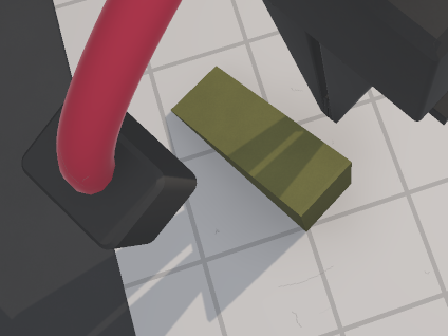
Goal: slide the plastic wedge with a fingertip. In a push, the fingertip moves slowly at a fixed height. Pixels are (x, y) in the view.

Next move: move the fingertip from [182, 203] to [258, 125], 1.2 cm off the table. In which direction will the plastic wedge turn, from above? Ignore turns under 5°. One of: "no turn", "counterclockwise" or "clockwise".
clockwise
